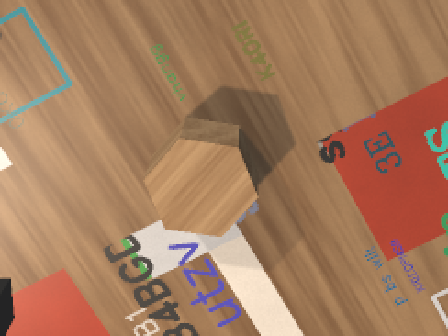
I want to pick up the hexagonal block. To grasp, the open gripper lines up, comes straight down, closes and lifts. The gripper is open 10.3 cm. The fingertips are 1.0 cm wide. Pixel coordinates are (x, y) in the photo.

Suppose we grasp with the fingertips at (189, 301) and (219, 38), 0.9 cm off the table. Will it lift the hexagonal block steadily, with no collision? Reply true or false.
true
